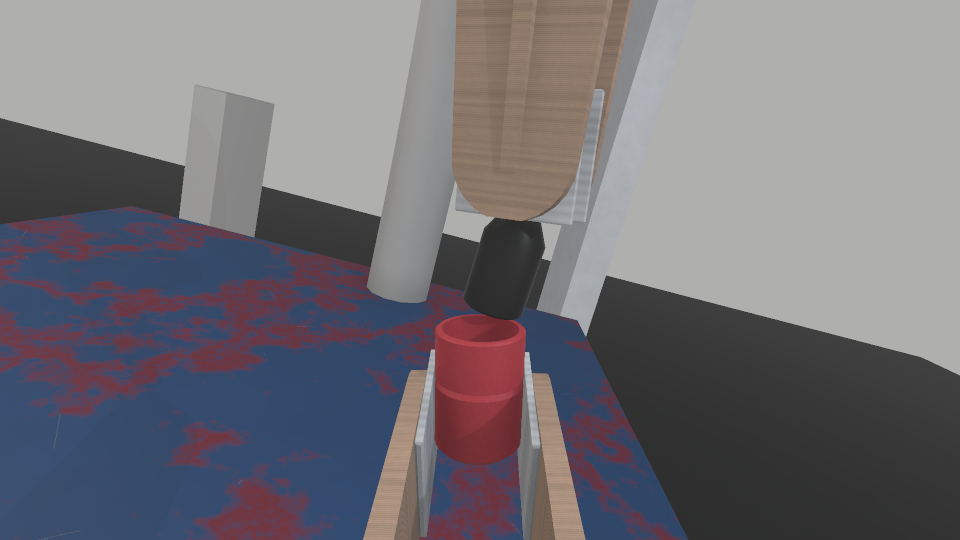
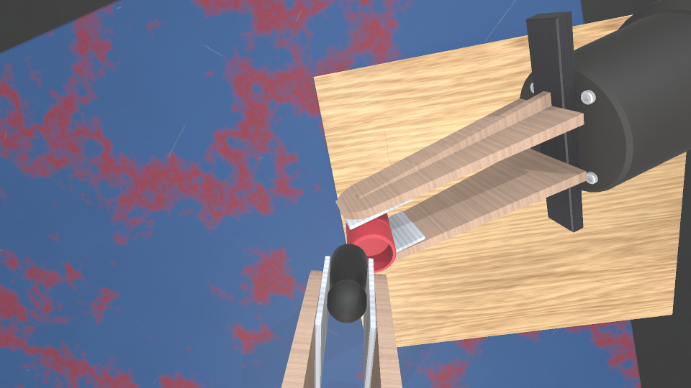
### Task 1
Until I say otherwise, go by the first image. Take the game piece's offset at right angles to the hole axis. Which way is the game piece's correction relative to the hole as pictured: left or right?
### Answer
Left
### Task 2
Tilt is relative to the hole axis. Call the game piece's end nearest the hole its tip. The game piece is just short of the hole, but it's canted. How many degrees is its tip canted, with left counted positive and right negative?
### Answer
+15.3°
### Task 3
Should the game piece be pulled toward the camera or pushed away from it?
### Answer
pulled
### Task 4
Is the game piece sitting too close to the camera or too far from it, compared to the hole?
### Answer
Too far
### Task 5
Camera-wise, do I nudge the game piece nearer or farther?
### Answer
nearer
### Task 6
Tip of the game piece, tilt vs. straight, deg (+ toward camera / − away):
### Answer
-2.0°
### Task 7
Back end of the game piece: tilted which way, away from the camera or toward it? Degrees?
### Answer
Toward the camera, 2.0°
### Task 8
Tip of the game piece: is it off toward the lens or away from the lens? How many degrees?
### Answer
Away from the lens, 2.0°
